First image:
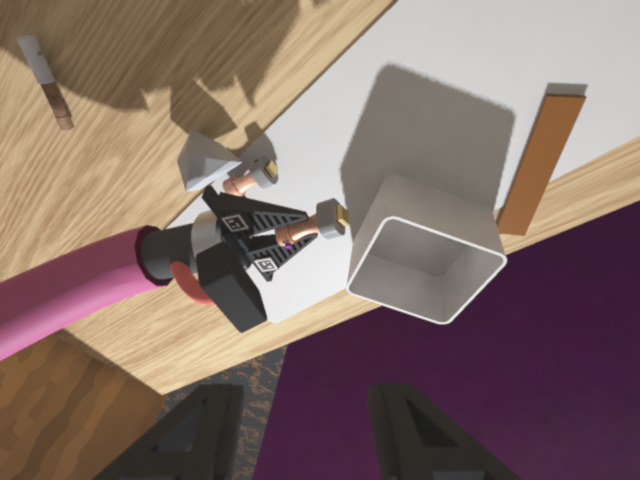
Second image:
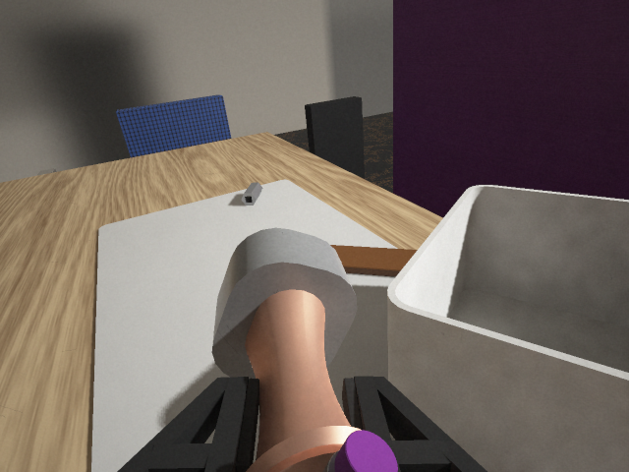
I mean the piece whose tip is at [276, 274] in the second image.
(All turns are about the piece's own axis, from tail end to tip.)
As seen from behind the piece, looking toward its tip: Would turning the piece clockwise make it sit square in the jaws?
no
